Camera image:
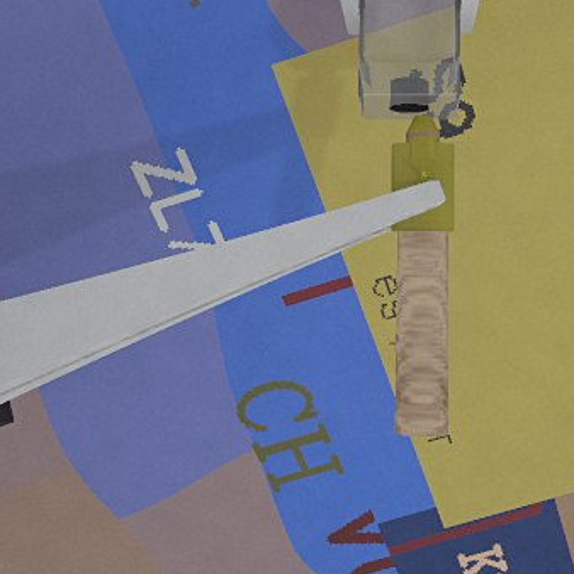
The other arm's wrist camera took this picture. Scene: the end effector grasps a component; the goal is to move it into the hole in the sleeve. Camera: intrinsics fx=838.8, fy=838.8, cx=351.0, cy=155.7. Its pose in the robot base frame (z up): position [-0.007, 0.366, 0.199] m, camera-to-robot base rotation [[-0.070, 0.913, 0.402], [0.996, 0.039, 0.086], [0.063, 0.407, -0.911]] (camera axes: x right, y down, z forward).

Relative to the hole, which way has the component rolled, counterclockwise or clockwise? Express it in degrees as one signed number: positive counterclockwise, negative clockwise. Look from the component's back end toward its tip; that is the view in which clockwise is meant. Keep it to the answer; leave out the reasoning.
-0.4
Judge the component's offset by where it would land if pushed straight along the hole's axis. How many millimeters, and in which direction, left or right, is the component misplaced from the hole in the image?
2.5 mm, right
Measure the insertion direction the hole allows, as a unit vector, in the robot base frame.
[-0.80, 0.00, -0.60]
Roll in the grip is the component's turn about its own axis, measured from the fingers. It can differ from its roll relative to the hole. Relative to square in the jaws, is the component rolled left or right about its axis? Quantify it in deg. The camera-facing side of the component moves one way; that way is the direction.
0.0°
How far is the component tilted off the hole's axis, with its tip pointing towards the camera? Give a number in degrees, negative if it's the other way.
+4.9
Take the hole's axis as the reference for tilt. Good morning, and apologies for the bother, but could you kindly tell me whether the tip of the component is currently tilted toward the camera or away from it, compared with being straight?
Toward
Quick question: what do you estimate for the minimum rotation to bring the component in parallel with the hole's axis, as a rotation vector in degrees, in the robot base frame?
[0, -5, -1]
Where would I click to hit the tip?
(423, 116)
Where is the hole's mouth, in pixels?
(409, 108)
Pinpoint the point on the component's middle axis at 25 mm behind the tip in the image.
(422, 254)
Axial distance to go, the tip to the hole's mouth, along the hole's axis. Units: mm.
1.5 mm
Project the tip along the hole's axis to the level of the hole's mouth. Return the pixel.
(423, 108)
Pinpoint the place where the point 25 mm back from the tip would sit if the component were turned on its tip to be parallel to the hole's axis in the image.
(423, 253)
